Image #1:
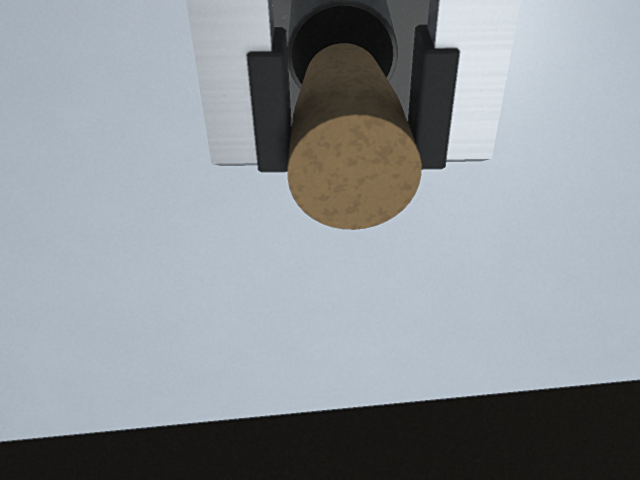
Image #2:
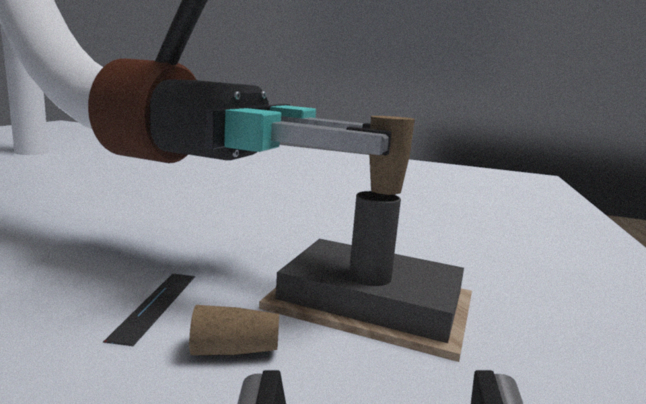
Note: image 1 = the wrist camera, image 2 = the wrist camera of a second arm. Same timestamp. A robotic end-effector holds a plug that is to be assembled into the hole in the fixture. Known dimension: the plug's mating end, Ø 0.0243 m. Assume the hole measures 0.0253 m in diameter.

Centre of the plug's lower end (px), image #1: (342, 80)
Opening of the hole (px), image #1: (342, 57)
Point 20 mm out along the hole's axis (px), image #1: (345, 93)
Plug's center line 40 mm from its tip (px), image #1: (353, 164)
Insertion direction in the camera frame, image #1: [-0.01, -0.64, 0.77]
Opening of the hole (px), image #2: (378, 196)
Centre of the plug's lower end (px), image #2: (385, 191)
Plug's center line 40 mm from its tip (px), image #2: (391, 125)
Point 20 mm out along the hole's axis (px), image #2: (381, 164)
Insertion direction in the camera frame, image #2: [-0.07, 0.96, 0.25]
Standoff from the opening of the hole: 3.9 mm
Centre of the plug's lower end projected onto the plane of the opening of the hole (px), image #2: (385, 197)
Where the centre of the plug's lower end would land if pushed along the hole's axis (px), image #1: (342, 73)
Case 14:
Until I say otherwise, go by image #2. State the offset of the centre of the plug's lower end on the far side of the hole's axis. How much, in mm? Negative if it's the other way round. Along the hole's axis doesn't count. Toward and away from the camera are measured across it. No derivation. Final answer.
-1.0
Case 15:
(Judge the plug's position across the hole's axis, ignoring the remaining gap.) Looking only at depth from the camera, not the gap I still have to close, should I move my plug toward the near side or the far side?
Toward the far side.
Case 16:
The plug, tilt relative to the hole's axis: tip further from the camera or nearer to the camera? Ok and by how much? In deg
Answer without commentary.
Nearer, 1.4 degrees
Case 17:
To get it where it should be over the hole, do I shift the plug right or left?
left
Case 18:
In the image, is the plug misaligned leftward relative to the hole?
No
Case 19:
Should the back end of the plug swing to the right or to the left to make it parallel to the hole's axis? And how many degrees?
Right, 1.0 degrees
